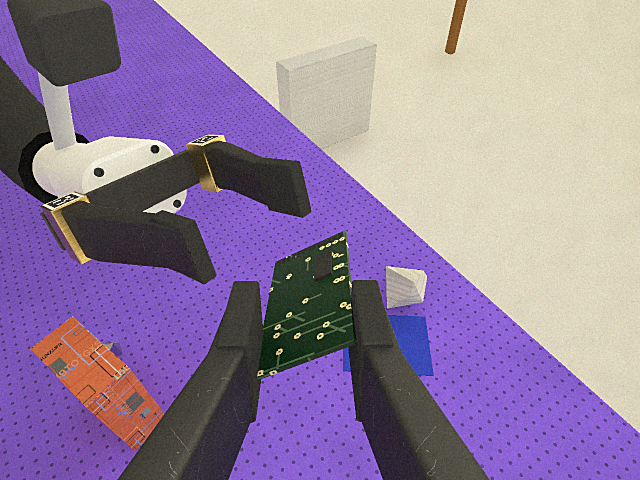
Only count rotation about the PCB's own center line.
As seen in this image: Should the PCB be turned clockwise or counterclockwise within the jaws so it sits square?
Clockwise

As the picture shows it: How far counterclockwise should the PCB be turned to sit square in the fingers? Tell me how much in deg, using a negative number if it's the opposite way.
-28.3

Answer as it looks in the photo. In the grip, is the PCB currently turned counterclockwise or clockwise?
Counterclockwise
